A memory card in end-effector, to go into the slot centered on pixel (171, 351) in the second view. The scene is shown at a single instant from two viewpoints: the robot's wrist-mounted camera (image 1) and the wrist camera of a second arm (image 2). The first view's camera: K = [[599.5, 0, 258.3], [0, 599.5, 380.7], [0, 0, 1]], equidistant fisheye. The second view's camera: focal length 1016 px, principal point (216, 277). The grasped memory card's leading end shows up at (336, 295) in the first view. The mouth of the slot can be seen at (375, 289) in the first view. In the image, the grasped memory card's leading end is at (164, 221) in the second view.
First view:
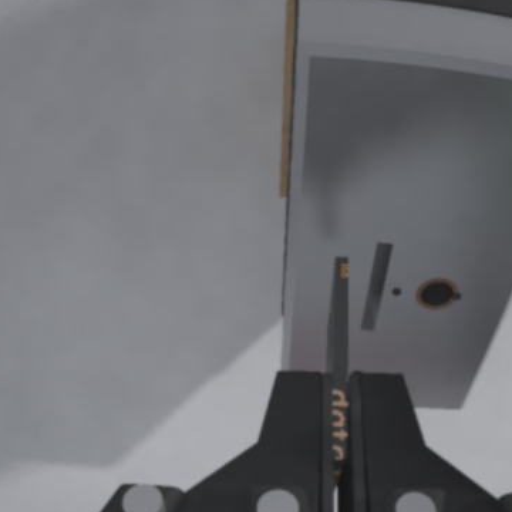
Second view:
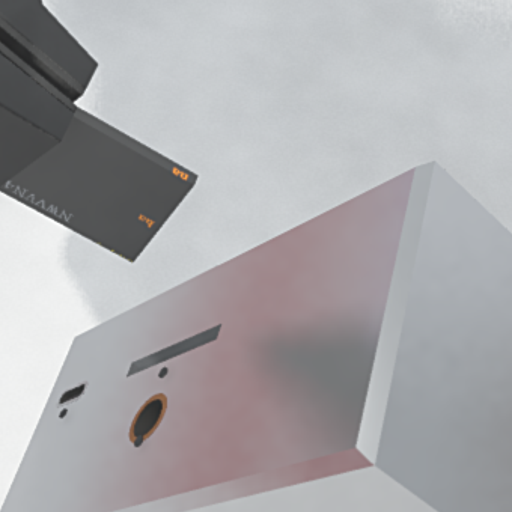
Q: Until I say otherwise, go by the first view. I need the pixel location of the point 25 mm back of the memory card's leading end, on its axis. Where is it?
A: (333, 435)
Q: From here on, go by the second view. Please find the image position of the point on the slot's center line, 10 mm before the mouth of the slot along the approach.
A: (126, 319)
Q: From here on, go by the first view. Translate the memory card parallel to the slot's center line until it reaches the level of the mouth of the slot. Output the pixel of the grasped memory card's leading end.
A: (333, 235)
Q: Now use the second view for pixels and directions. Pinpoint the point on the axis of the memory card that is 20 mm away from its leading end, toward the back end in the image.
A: (51, 159)
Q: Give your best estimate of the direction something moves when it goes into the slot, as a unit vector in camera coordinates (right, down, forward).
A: [0.72, 0.56, 0.41]
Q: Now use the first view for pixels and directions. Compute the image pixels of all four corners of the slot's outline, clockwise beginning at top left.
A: (377, 242), (393, 243), (374, 330), (360, 329)
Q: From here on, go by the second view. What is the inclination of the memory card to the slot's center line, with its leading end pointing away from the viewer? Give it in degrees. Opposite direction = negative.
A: -12
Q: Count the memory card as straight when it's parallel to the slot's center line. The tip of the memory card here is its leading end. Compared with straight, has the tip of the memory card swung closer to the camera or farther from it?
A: closer
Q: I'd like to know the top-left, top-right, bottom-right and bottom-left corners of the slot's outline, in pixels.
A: (131, 362), (222, 323), (216, 339), (126, 377)
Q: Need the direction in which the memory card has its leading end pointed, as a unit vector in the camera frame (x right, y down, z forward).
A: [0.86, 0.47, 0.21]
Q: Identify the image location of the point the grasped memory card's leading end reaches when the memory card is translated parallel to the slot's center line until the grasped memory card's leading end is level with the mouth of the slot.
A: (239, 280)
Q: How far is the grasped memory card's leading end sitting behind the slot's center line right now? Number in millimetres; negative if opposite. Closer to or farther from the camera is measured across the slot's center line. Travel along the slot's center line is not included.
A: -4.7
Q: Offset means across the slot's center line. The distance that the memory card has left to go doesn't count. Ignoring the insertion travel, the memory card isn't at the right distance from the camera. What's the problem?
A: It's too close to the camera.
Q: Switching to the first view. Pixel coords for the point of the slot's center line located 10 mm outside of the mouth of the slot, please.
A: (379, 324)
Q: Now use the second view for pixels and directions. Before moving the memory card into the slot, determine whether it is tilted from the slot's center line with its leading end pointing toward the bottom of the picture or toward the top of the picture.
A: up
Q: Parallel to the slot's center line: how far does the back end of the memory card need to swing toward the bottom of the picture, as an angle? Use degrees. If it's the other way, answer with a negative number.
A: -8
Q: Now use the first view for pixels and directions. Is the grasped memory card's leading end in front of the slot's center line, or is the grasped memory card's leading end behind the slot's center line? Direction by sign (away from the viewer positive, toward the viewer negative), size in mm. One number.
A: -15.3
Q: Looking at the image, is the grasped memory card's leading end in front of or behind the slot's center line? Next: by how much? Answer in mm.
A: in front, 15.3 mm
